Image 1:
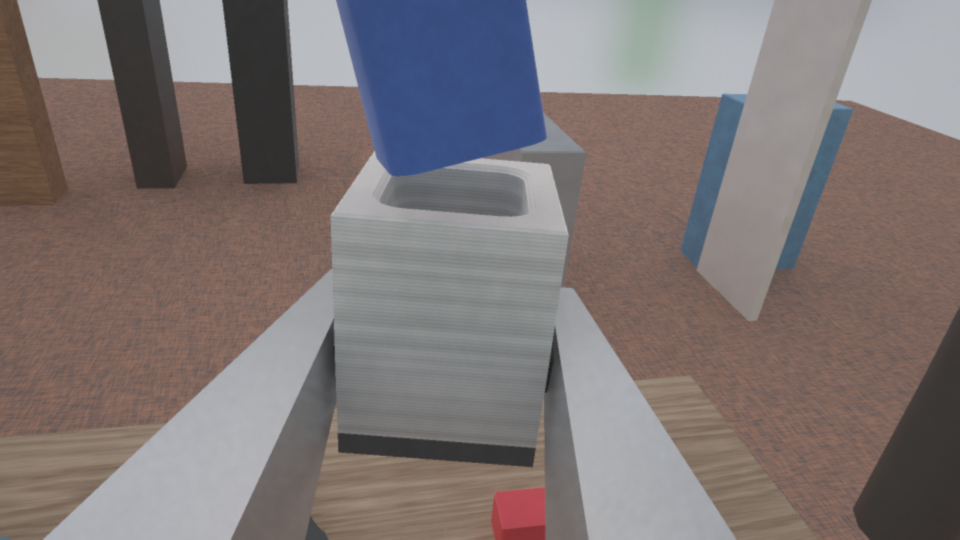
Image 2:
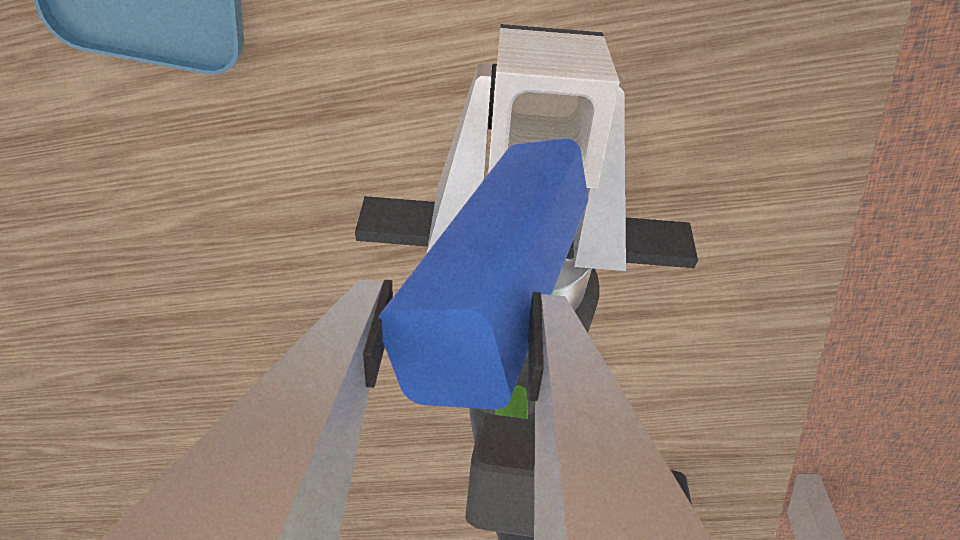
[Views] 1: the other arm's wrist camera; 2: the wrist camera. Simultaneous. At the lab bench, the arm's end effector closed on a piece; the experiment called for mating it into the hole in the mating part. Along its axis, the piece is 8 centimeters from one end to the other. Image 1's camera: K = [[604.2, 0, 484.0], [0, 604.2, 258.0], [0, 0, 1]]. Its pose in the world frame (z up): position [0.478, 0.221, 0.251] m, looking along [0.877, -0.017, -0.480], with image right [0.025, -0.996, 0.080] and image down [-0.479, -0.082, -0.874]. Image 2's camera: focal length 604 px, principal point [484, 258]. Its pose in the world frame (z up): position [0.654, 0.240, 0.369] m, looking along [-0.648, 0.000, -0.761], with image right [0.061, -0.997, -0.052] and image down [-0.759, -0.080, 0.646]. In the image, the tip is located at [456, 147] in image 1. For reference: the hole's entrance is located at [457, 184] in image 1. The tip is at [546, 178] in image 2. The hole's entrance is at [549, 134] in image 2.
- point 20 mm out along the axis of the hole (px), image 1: [465, 57]
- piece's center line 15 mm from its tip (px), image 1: [434, 38]
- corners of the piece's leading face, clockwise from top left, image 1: [373, 154], [503, 123], [556, 139], [394, 180]
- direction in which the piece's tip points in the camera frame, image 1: [0.19, 0.91, 0.36]
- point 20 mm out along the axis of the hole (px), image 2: [552, 168]
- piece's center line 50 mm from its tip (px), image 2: [494, 270]
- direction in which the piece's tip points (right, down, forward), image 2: [0.31, -0.51, 0.81]
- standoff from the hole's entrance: 8.7 mm
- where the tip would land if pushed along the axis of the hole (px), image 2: [545, 163]
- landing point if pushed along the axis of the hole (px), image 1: [453, 204]
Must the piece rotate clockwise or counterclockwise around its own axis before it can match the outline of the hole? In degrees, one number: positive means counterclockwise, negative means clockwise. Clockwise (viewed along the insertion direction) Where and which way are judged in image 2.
-18
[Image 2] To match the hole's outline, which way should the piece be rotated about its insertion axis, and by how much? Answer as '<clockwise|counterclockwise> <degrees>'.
clockwise 18
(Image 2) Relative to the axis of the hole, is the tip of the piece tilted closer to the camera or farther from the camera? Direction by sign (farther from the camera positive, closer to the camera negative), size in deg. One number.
7
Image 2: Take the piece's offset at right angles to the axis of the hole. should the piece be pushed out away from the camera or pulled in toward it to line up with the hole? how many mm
pulled in toward the camera, 9.2 mm
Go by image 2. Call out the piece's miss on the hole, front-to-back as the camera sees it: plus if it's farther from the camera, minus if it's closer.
+9.2 mm
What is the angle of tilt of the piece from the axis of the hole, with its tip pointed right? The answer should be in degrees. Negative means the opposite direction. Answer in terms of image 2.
14
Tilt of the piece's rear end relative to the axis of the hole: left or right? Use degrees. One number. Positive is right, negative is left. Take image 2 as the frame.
-14
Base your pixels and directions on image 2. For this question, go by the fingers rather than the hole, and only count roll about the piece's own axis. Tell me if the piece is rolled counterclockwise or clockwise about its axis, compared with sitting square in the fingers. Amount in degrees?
counterclockwise, 18°
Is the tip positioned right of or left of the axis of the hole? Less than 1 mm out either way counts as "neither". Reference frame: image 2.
left
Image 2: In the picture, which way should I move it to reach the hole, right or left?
right
